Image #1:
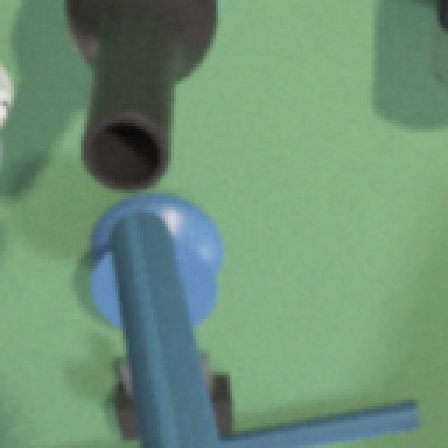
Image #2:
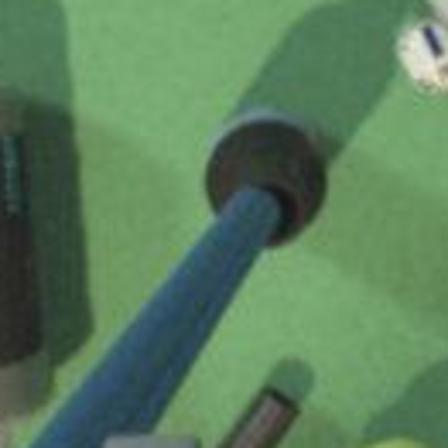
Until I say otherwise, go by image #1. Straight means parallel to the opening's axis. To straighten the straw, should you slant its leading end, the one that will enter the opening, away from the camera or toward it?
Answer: toward
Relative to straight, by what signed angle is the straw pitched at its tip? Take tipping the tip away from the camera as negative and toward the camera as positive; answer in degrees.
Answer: -6°
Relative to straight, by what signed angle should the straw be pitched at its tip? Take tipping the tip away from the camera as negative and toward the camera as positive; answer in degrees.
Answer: +6°
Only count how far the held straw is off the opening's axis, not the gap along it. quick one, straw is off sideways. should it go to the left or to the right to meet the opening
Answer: to the left
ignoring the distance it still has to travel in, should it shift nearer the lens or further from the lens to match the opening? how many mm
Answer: nearer the lens, 2 mm
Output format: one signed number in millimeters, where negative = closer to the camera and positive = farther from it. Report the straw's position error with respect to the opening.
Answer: 2
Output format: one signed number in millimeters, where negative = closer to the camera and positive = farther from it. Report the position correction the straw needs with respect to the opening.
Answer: -2
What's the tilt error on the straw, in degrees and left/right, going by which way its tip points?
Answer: 9° left
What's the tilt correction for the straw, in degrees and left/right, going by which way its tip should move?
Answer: 9° right
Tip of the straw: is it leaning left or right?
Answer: Left.
